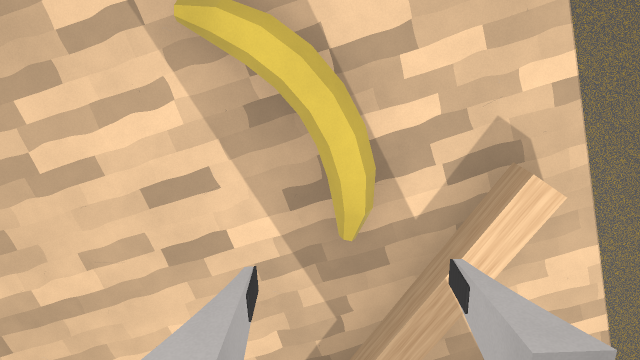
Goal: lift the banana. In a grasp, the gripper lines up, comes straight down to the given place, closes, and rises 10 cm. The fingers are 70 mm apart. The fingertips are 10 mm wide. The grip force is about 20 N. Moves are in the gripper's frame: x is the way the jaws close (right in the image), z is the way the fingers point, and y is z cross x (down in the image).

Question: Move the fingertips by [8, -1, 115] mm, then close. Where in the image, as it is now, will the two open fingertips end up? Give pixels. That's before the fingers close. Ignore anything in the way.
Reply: [294, 177] and [405, 173]

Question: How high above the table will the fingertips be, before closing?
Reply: 6 mm

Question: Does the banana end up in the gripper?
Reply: Yes

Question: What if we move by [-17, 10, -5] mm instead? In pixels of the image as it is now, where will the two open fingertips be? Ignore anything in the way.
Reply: [212, 310] and [405, 303]

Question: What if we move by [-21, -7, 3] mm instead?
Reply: [200, 259] and [390, 252]

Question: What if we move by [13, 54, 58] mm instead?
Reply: [304, 306] and [433, 301]

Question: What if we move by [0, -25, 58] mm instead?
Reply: [269, 167] and [415, 162]

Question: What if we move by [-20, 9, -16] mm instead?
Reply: [192, 329] and [401, 321]

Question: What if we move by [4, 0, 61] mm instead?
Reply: [282, 212] and [420, 207]

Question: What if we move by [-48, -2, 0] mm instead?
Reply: [125, 277] and [317, 270]
